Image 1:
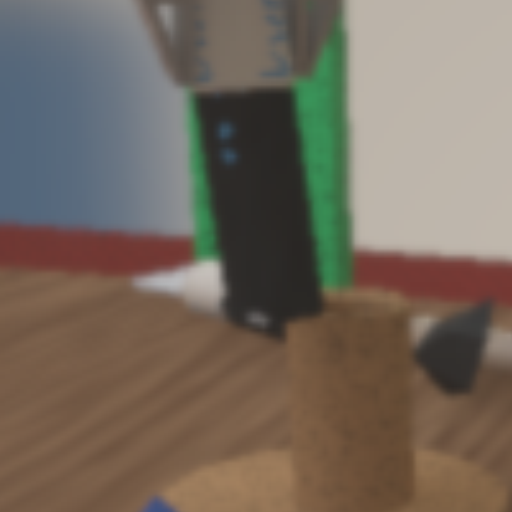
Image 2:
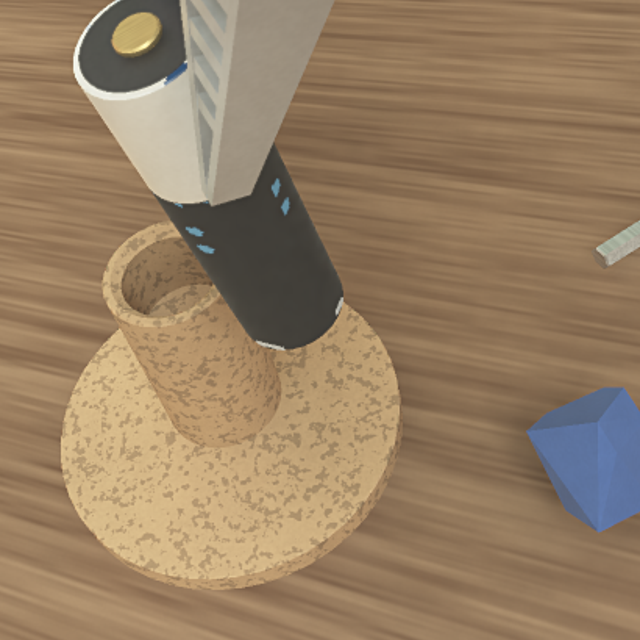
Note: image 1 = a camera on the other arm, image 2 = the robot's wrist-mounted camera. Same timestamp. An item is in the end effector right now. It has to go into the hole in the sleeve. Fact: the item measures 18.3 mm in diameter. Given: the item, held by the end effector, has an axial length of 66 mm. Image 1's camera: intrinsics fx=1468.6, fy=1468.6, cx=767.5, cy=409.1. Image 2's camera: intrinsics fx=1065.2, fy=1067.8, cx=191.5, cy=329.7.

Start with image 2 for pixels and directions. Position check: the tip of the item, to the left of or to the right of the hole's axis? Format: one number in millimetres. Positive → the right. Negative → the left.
18.5

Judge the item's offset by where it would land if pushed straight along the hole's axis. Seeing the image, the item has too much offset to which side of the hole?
The right

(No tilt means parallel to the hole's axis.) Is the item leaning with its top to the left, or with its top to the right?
Top to the left

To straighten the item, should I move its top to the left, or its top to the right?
Top to the right

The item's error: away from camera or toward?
Toward the camera.

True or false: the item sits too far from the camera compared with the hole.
False

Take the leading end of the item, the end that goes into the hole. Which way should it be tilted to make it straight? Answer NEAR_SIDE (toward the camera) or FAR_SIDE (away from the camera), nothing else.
NEAR_SIDE

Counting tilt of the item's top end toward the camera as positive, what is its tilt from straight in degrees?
3.9°

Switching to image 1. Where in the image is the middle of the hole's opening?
(349, 301)

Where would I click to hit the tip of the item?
(277, 317)

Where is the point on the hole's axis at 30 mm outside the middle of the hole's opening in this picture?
(344, 158)

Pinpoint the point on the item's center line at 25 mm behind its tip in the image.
(258, 187)

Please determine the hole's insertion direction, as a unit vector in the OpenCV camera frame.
[-0.06, 0.95, 0.30]

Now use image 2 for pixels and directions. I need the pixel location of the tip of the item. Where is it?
(291, 303)

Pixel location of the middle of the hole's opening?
(166, 270)

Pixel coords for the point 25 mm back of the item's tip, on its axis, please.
(244, 221)

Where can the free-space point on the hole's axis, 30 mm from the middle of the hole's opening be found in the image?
(114, 156)

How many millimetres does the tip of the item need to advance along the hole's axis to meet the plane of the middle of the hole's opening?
2.6 mm

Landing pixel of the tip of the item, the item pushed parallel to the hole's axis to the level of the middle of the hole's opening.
(294, 312)

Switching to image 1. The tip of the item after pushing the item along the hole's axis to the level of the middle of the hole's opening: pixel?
(278, 330)
